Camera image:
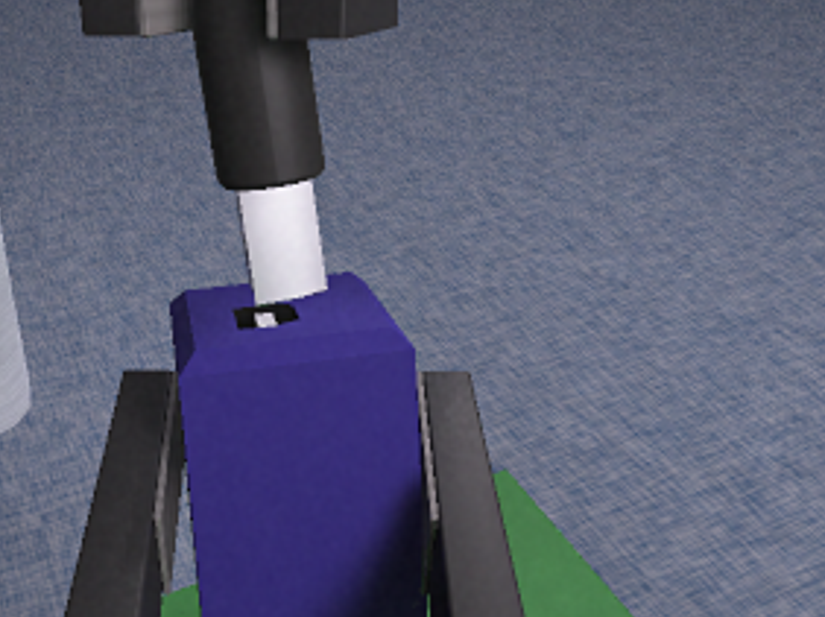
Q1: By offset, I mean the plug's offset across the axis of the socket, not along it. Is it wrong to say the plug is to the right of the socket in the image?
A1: No
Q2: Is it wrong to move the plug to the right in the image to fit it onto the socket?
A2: Yes
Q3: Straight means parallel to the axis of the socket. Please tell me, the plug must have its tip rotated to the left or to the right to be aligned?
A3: To the left.
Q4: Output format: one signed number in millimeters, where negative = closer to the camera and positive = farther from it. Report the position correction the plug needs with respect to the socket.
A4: 20.8
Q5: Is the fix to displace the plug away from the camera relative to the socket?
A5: Yes
